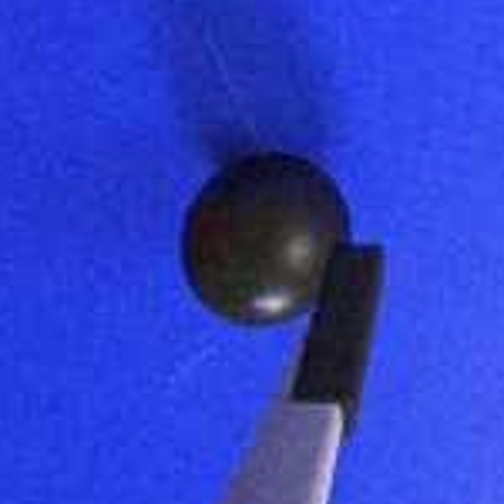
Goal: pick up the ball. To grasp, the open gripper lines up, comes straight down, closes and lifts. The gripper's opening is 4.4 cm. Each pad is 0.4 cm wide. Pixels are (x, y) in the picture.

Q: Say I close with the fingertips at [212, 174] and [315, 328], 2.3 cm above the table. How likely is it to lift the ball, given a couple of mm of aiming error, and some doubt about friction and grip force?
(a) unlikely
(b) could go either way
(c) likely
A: b
